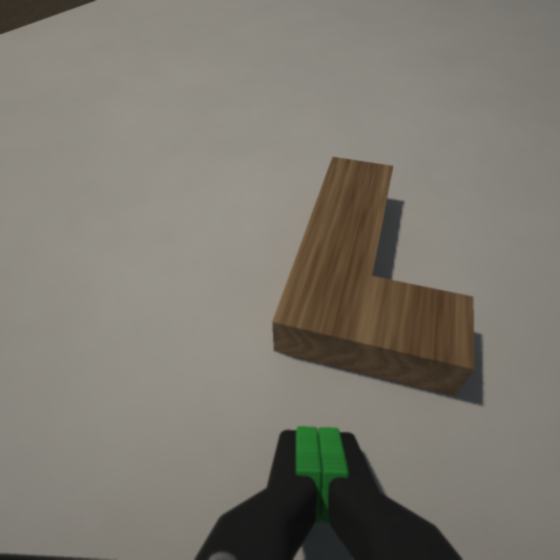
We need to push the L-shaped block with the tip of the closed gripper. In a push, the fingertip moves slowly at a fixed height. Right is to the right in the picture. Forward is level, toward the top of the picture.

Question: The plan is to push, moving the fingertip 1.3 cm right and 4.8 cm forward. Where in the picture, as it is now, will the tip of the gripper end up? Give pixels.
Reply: (345, 317)

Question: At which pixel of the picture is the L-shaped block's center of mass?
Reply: (357, 267)

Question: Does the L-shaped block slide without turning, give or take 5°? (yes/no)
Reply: yes

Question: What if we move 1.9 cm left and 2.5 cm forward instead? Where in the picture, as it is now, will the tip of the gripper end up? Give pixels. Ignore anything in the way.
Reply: (256, 374)
